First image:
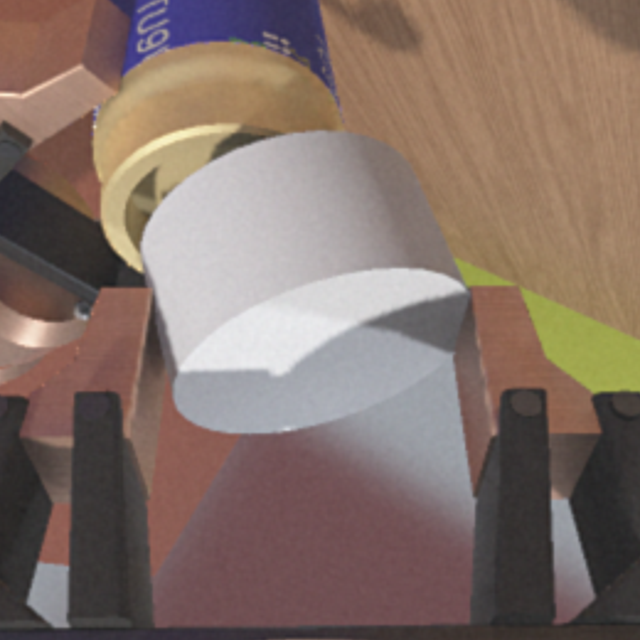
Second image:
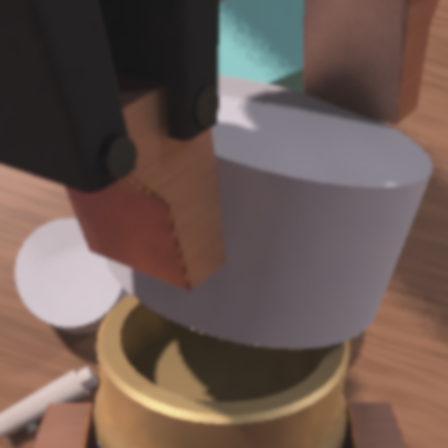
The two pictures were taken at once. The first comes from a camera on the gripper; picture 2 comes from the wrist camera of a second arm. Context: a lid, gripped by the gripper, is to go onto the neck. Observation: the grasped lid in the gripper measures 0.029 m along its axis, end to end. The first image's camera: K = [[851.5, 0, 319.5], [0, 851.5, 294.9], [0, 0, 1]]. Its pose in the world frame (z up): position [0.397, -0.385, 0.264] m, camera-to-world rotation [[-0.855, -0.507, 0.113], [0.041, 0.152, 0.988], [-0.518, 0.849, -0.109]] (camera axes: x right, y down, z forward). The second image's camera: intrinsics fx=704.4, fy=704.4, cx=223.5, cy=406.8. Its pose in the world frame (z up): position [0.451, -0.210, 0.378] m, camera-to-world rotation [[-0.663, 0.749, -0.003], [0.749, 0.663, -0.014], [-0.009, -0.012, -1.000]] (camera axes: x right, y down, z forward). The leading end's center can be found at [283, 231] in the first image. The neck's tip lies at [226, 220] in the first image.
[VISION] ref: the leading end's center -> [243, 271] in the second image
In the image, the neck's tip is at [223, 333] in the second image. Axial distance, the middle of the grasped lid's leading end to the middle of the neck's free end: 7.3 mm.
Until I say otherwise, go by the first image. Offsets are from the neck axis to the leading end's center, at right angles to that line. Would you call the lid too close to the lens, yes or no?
Yes
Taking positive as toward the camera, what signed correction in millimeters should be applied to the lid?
-3.5 mm
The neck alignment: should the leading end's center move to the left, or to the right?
left
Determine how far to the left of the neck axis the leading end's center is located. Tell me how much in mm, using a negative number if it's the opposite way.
-10.7
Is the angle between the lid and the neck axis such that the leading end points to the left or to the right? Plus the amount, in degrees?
10 degrees left
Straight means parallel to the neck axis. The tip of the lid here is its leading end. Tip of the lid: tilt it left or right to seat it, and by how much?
Right by 10°
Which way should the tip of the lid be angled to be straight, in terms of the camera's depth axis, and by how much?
Away from the camera, 5°
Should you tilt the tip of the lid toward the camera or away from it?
away
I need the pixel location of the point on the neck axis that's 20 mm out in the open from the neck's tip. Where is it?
[232, 301]
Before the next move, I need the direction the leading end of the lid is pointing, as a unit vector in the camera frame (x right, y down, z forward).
[-0.29, -0.82, 0.49]
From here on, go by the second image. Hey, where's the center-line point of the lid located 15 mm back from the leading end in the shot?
[261, 199]
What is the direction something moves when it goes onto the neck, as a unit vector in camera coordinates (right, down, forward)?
[-0.03, 0.74, 0.67]
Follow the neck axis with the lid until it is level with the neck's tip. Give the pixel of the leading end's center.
[241, 302]
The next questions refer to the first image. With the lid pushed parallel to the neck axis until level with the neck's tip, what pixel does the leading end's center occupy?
[279, 203]
